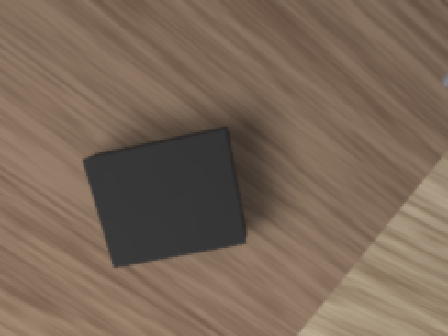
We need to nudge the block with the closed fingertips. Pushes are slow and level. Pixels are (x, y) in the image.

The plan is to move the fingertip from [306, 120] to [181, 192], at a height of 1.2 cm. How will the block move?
It slides along with almost no turn.
